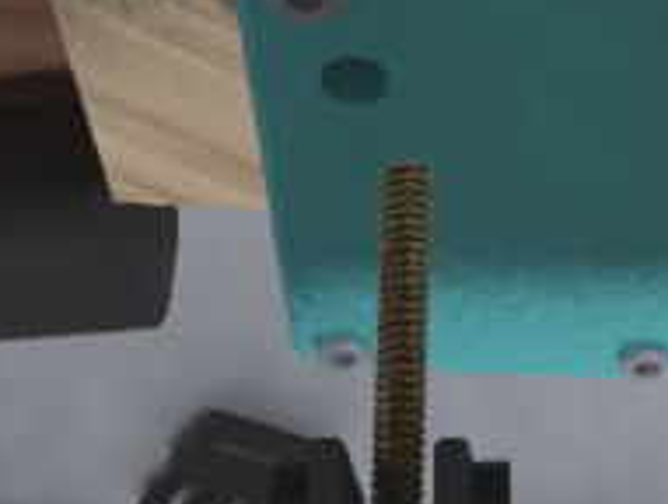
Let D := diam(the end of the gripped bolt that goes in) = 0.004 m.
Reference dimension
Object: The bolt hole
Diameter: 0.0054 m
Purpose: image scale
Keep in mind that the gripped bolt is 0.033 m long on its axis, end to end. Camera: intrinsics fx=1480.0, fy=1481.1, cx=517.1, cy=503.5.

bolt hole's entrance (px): (355, 81)
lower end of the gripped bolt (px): (407, 171)
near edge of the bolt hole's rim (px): (355, 56)
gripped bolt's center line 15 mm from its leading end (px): (401, 350)
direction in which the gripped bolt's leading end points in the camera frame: [0.00, -0.95, 0.30]
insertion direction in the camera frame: [0.01, -0.90, 0.44]
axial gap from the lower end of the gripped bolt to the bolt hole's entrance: 6 mm
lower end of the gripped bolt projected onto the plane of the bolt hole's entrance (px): (410, 111)
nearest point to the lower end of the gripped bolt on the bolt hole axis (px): (350, 142)
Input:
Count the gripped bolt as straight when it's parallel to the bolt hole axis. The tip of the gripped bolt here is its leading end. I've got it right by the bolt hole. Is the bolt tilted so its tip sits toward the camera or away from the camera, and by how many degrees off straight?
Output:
Tip toward the camera, 8°
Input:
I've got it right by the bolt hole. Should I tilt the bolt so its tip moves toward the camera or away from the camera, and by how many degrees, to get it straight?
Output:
Tip away from the camera, 8°
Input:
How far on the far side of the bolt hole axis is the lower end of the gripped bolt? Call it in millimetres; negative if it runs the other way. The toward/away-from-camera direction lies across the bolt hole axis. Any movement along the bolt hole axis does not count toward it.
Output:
3
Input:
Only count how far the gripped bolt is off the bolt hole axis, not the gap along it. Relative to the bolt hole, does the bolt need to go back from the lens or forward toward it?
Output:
Forward toward the lens, 3 mm.
